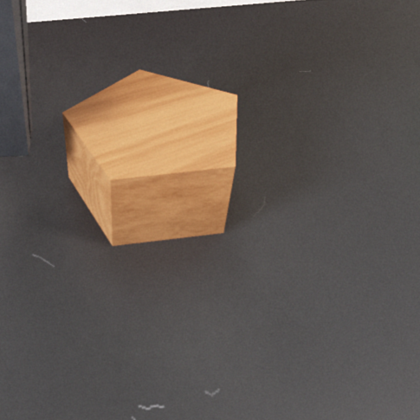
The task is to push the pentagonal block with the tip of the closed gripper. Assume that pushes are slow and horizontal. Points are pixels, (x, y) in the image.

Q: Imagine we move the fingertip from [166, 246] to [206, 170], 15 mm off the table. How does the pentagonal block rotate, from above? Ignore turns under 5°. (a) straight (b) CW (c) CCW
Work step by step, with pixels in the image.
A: In the image, it goes mostly up.
The center of mass is at [154, 155].
The push's line passes right of the center of mass.
Pushing up, right of the center of mass, turns it counterclockwise.
Answer: c
